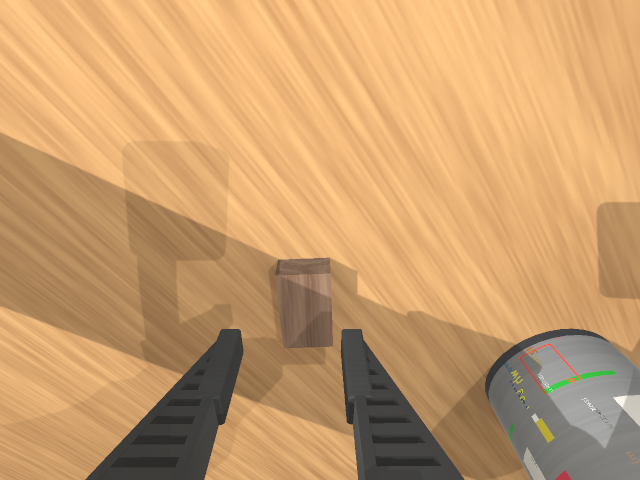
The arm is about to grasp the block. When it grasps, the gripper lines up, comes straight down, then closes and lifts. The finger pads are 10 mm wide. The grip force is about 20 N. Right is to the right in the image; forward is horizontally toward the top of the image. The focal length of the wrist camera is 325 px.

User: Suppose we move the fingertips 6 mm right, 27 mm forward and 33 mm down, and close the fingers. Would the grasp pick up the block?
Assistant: No.

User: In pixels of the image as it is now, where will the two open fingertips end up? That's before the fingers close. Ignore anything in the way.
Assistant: (264, 242) and (351, 242)
